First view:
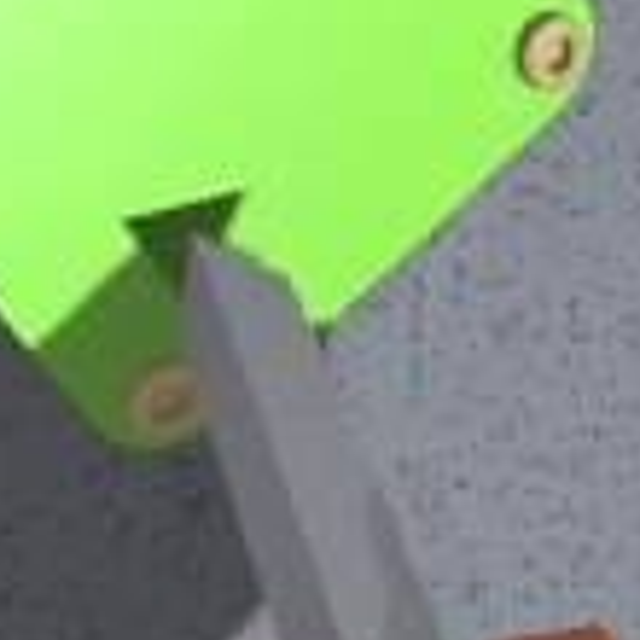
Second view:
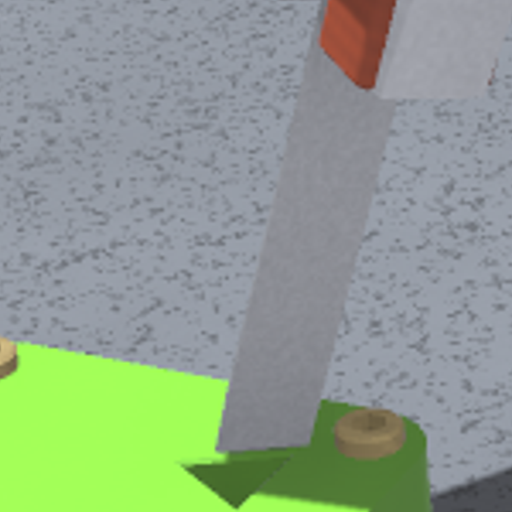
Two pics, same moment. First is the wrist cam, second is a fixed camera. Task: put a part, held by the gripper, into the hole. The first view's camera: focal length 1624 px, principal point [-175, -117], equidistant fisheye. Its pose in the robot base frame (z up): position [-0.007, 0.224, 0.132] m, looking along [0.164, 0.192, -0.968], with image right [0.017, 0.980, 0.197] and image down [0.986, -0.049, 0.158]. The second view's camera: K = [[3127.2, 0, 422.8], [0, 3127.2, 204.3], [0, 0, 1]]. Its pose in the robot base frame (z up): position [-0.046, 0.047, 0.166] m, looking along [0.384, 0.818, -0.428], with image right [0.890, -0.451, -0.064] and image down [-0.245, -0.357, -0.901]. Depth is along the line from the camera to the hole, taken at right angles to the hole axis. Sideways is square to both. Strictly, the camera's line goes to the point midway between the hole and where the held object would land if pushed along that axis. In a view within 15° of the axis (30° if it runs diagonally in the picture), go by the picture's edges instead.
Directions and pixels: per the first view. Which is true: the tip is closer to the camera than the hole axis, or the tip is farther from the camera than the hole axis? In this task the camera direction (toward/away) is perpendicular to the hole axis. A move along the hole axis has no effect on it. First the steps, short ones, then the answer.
The first view: tip at [218, 276], hole at [188, 241]
The second view: tip at [248, 437], hole at [235, 473]
Let g be the gap along the axis, d the offset away from the first view's camera, and s the offset downward in the first view
s ≈ 0.4 mm
In the first view it looks 3.4 mm out along the axis: 0.54 g + 0.84 d = 3.4
In the second view it looks 3.1 mm out along the axis: 0.87 g + 0.46 d - 0.2 s = 3.1
Solving: g = 2.3 mm, d = 2.6 mm
So: farther
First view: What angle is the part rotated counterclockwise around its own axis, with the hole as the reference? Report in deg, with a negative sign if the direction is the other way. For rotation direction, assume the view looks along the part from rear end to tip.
-36
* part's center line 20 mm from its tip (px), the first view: [287, 459]
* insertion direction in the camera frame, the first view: [-0.20, -0.16, 0.97]
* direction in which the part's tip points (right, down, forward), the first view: [-0.03, -0.40, 0.92]
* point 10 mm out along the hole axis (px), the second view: [225, 373]
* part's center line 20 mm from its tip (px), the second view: [295, 243]
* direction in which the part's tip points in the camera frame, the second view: [-0.23, 0.86, 0.45]
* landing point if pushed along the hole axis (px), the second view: [250, 459]
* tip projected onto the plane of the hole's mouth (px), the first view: [206, 265]
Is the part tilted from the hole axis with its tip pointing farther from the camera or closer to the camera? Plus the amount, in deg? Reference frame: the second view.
4° farther
